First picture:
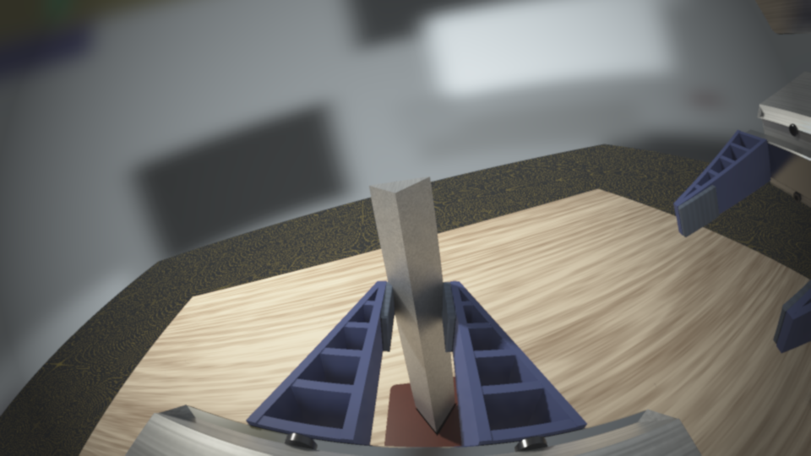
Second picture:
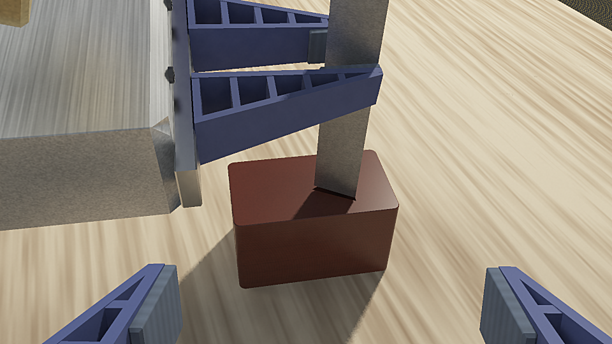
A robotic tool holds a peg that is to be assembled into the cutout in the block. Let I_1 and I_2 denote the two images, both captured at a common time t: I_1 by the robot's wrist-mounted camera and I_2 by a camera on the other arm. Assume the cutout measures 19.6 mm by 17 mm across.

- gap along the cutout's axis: 2.0 mm
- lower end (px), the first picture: (435,413)
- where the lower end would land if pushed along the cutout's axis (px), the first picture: (436,415)
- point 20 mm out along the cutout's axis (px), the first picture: (428,390)
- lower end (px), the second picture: (338,183)
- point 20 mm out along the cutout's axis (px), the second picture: (341,150)
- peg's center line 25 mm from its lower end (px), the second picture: (344,139)
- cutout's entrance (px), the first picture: (436,415)
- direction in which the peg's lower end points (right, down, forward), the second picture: [-0.05, 0.71, 0.71]
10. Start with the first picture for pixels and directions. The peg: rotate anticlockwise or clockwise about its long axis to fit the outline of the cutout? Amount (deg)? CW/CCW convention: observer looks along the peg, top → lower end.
0°
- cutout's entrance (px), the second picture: (337,186)
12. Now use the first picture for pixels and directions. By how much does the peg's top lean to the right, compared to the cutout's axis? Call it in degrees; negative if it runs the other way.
+4
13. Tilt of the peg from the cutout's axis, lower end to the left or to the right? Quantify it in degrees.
4° left
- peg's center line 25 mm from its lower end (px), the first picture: (429,378)
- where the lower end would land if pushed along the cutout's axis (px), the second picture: (337,186)
